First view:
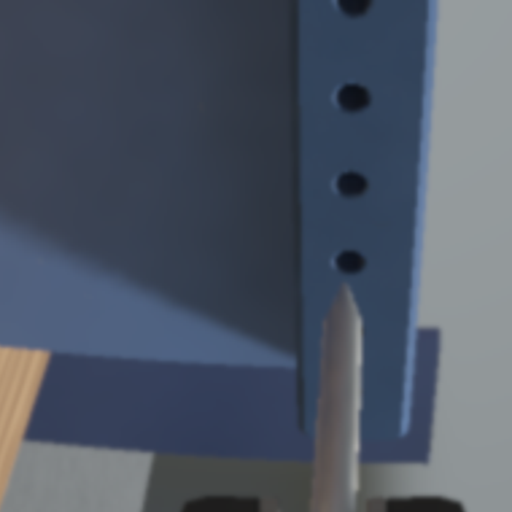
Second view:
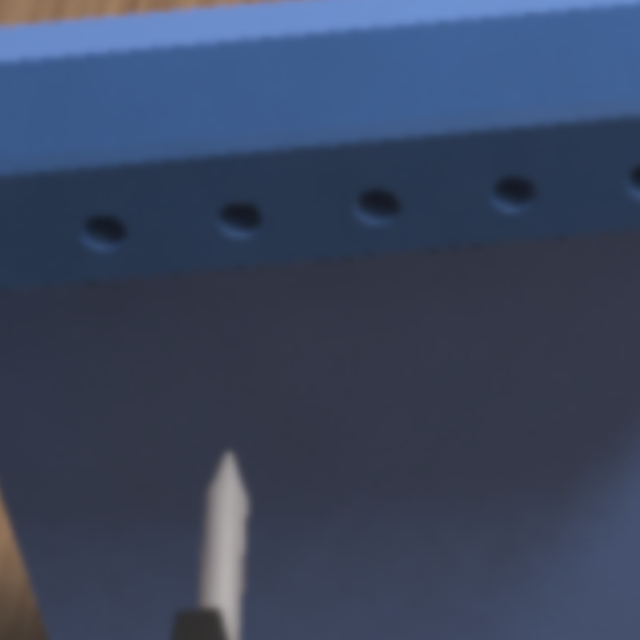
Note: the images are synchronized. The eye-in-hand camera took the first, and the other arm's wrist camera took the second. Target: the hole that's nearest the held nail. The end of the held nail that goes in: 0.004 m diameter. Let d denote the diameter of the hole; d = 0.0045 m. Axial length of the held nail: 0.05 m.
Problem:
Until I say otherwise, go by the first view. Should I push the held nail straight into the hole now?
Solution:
Yes. It's lined up and straight, so push it straight in.
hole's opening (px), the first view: (352, 98)
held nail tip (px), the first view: (344, 284)
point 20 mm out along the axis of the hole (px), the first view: (348, 193)
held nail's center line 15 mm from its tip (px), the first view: (339, 387)
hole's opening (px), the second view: (241, 220)
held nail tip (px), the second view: (228, 454)
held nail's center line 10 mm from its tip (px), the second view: (224, 528)
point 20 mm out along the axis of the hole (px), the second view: (233, 345)
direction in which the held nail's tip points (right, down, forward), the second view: [-0.09, -0.69, 0.72]
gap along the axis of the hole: 35.6 mm
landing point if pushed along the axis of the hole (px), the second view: (243, 220)
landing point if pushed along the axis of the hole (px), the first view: (351, 99)
